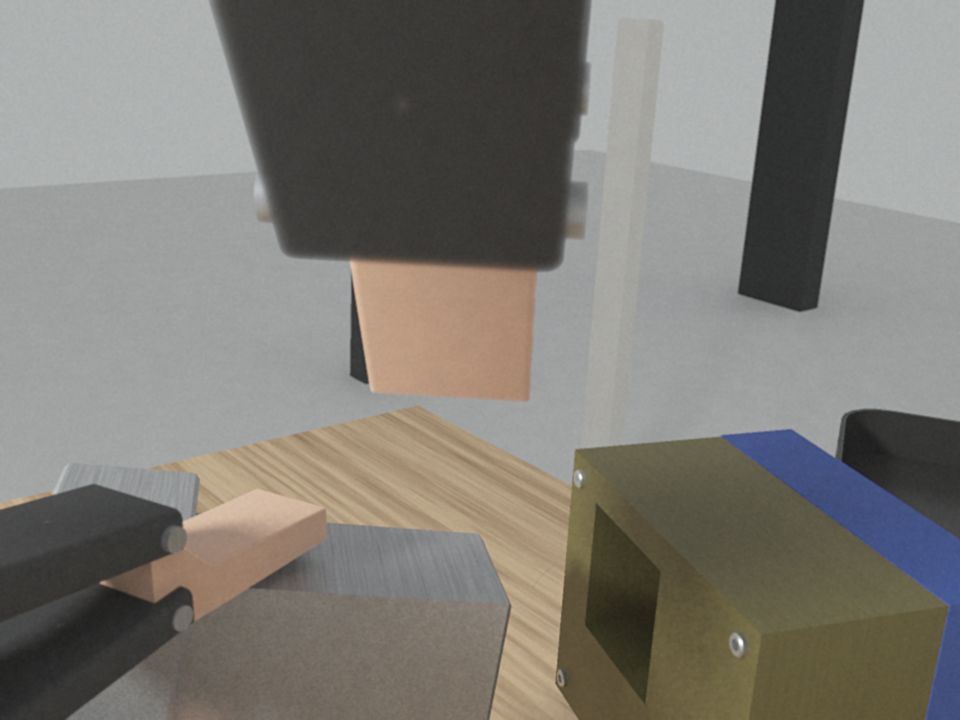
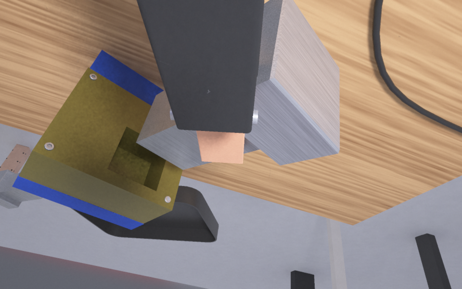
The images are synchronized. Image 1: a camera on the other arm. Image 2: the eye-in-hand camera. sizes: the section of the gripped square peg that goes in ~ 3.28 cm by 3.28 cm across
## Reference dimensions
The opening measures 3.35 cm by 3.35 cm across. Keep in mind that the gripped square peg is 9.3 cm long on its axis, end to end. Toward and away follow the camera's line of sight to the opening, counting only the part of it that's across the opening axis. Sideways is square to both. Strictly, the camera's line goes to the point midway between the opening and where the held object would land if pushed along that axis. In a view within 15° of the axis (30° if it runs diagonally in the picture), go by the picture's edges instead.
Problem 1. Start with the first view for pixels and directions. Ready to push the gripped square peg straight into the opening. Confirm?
No. Swing the gripped square peg's tail end 10° down in the image and 2° toward the camera, pivoting on its tip. Move the gripped square peg 3.2 mm up in the image and 2.4 mm toward the camera. Then push it straight in.

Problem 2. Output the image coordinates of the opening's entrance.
(619, 600)

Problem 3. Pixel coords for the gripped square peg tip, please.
(484, 633)

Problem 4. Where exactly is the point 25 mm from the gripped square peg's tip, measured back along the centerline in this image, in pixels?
(372, 627)

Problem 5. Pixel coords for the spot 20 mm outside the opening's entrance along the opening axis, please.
(538, 611)

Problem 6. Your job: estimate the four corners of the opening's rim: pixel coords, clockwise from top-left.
(596, 502), (660, 571), (645, 705), (584, 624)

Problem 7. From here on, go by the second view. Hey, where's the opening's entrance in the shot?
(141, 158)

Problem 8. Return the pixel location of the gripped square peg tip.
(168, 133)

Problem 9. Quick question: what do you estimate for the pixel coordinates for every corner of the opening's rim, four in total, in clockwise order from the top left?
(126, 126), (169, 149), (156, 191), (107, 168)

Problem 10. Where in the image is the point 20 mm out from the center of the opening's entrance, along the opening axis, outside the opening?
(156, 146)

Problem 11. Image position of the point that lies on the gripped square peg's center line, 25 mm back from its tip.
(196, 121)

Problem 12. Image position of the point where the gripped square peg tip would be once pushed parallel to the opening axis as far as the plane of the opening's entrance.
(143, 153)

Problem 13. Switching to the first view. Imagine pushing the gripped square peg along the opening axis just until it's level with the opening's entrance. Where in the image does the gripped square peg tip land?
(617, 614)
